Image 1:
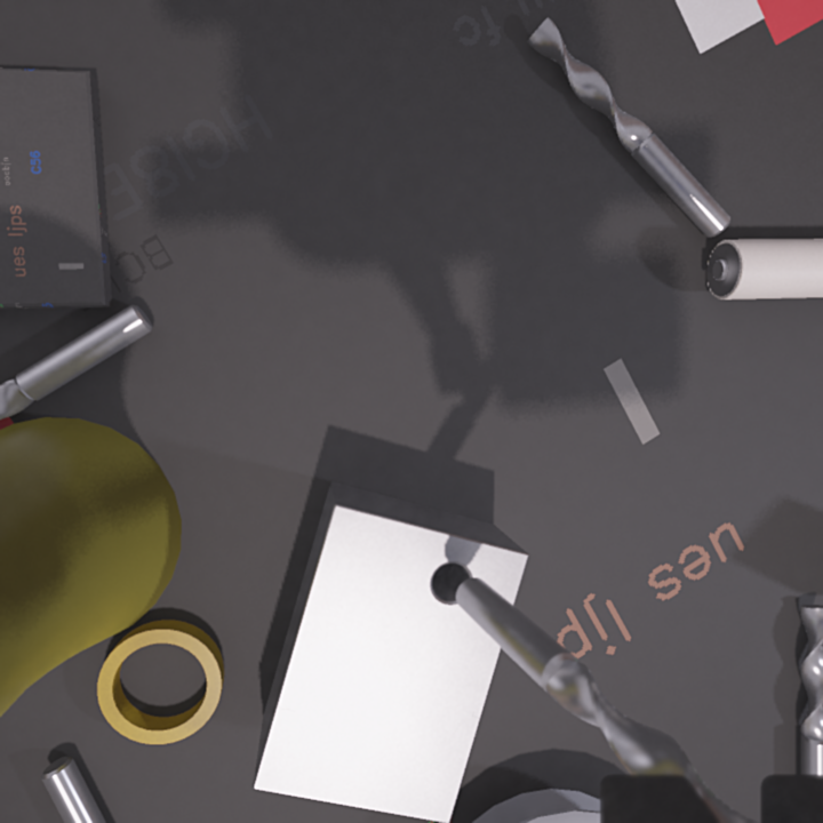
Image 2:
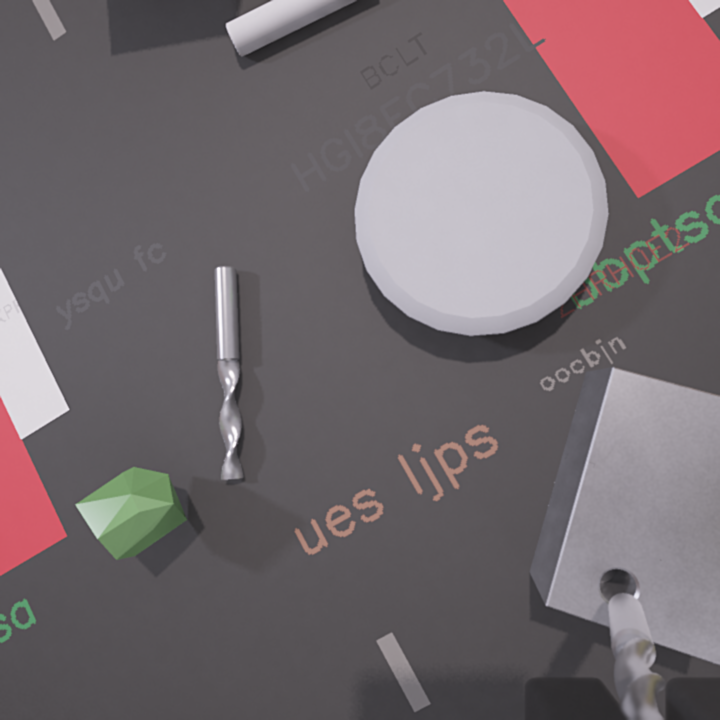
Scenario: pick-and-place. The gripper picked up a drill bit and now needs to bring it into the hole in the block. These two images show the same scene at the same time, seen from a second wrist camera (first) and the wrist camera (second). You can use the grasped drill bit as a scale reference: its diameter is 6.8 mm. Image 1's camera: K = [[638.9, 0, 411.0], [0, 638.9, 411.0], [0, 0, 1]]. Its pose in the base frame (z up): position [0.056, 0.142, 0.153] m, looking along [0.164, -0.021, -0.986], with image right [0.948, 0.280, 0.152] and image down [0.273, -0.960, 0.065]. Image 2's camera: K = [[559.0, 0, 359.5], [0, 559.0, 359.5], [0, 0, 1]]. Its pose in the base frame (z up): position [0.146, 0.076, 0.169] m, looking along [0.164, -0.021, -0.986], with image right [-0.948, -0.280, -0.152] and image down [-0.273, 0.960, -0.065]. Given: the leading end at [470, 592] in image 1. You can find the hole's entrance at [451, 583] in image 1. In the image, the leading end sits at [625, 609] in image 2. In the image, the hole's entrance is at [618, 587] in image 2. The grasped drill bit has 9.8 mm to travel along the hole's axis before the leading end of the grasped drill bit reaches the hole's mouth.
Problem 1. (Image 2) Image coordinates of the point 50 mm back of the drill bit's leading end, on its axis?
[642, 696]

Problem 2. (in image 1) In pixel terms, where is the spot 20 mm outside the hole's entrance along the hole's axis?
[476, 621]

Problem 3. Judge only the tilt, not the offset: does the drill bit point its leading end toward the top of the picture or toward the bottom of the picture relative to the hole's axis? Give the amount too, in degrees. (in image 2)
down, 6°

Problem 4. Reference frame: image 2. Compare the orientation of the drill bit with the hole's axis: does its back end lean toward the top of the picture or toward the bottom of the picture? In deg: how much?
up, 6°

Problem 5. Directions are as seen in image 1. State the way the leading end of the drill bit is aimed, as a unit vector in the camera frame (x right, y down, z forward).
[-0.38, -0.17, 0.91]

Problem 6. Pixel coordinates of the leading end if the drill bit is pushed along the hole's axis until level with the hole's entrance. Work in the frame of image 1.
[458, 576]

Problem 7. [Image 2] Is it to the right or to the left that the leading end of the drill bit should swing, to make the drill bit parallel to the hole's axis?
left

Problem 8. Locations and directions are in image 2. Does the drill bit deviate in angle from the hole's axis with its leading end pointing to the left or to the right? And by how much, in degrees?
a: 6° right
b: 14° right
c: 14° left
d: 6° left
b

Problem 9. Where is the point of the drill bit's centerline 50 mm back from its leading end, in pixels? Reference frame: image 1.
[666, 769]

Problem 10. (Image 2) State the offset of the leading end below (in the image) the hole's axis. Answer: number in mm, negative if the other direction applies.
1.5

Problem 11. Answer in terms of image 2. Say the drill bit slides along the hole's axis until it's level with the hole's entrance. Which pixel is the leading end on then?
[612, 593]
